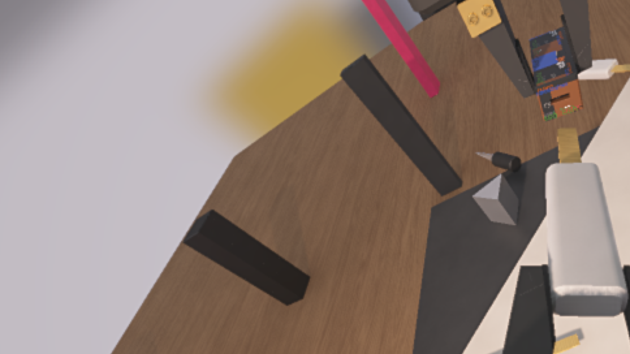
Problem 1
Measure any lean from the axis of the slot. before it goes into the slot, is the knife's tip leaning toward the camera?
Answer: no

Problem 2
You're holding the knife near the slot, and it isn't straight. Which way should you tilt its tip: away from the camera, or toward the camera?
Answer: toward

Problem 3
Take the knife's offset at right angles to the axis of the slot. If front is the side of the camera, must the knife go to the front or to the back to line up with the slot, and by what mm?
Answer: To the front, 6.7 mm.

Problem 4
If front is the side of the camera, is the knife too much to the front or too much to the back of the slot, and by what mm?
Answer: Too much to the back, 6.7 mm.

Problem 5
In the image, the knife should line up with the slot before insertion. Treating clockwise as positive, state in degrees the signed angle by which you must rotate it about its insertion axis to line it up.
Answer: -16°

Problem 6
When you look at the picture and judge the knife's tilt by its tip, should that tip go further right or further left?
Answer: The tip should go further left.
